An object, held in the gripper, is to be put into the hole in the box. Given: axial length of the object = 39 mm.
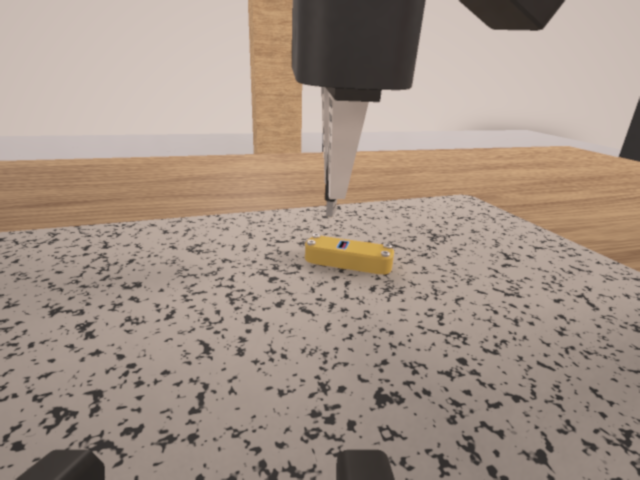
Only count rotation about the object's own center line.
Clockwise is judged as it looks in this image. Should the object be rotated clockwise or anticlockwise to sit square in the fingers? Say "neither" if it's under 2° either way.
anticlockwise
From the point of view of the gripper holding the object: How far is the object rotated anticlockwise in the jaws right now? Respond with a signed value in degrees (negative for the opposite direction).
-21
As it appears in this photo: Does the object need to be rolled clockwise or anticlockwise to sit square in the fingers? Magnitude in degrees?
anticlockwise, 21°
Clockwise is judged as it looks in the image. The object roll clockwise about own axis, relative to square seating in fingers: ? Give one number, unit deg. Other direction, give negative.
21
